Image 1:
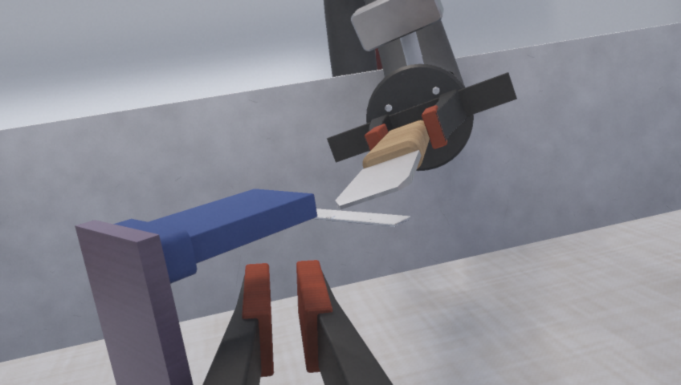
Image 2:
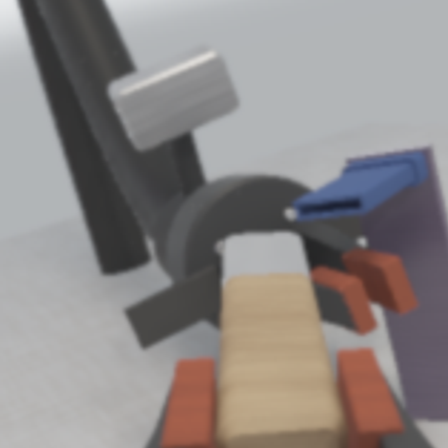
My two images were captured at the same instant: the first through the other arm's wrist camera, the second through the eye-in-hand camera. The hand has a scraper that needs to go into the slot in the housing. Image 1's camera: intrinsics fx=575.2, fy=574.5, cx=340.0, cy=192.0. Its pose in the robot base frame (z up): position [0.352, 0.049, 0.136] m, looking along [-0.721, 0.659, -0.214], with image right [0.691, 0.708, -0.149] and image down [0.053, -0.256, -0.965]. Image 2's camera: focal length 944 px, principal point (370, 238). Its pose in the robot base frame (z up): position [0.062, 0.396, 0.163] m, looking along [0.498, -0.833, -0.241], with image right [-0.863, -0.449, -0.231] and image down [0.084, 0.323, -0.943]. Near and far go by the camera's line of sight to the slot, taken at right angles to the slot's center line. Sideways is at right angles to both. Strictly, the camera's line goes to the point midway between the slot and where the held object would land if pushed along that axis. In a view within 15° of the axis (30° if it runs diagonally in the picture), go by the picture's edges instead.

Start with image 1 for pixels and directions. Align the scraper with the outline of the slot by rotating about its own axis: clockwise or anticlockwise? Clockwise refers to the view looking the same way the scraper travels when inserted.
anticlockwise
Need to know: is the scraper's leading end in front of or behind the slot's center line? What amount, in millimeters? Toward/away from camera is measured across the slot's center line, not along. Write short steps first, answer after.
Image 1: tip at (368, 198), slot at (283, 202)
Image 2: tip at (262, 235), slot at (328, 207)
Let g be the gap along the axis, d the offset away from image 1's camera, and s the offset downward in image 1
s ≈ 7.1 mm
In image 1 it looks 22.5 mm out along the axis: 0.81 g - 0.58 d + 0.02 s = 22.5
In image 2 it looks -3.5 mm across the axis (down is positive): 0.61 d + 0.79 s = -3.5
Solving: g = 16.9 mm, d = -14.9 mm
Answer: 14.9 mm in front
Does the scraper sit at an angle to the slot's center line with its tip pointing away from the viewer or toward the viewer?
toward
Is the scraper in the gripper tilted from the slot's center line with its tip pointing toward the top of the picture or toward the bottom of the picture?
down
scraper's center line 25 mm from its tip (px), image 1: (379, 180)
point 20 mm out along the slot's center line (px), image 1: (335, 184)
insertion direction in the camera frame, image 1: [-0.71, 0.26, -0.66]
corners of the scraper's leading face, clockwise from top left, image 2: (234, 235), (289, 232), (289, 236), (235, 238)
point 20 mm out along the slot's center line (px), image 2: (297, 226)
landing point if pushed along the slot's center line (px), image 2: (289, 219)
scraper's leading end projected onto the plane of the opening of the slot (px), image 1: (324, 215)
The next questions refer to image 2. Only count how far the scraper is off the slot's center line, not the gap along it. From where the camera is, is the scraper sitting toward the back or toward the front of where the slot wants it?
back
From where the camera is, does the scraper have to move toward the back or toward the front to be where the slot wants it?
front
